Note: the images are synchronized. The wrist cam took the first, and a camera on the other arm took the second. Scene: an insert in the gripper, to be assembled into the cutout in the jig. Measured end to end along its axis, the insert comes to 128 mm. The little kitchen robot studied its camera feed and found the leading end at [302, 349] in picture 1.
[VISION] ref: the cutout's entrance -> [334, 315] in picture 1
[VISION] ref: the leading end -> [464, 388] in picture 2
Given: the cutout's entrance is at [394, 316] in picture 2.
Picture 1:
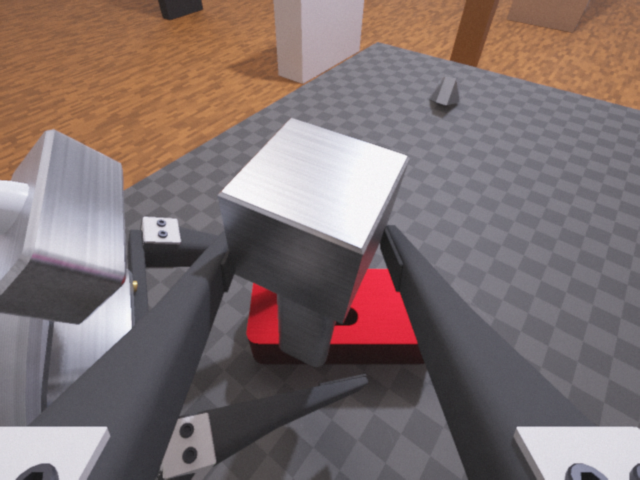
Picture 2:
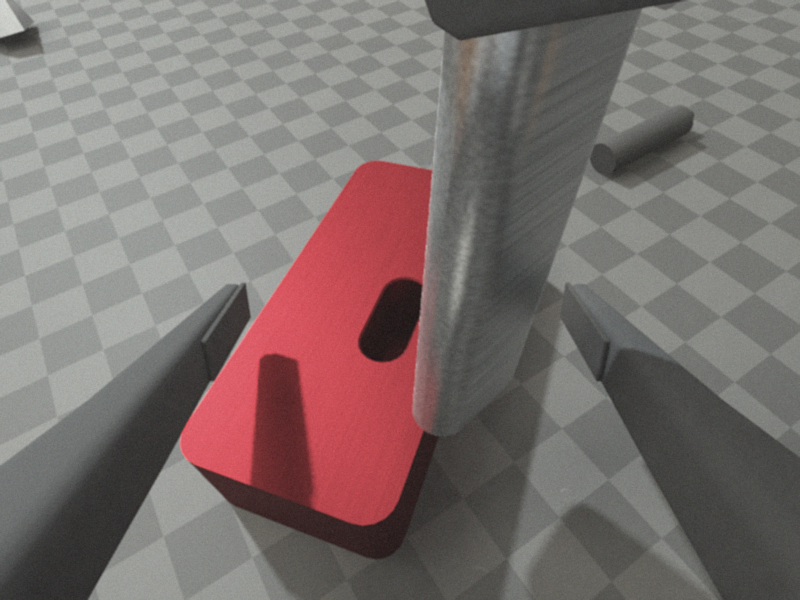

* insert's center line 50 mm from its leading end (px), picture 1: [307, 306]
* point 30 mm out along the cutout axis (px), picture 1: [337, 288]
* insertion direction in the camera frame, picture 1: [0.00, 0.67, 0.74]
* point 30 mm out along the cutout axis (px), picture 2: [386, 236]
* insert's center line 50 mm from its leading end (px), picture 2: [503, 216]
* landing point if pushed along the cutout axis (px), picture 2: [463, 403]
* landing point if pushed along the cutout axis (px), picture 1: [302, 354]
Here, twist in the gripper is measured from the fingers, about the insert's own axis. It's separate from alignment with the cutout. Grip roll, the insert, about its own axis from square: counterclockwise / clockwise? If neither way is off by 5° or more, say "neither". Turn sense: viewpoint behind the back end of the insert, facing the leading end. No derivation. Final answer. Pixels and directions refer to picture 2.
clockwise
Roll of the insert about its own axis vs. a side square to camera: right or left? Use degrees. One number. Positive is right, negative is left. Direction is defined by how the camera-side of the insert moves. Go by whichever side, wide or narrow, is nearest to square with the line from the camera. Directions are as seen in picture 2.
-30.1
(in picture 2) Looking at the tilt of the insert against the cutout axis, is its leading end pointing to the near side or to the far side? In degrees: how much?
near side, 2.1°
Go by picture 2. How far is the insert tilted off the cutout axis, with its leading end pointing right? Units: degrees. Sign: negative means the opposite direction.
-4.3
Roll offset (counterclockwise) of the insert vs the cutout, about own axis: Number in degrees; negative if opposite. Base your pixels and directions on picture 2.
-25.5
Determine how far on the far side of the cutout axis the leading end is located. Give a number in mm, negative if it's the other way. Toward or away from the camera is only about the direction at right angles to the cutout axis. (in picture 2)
-26.1
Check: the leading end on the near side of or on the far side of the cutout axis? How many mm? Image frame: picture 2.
near side, 26.1 mm
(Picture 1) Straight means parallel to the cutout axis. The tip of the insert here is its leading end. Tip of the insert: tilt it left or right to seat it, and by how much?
Right by 3.6°
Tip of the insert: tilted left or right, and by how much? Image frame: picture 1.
Left by 3.6°
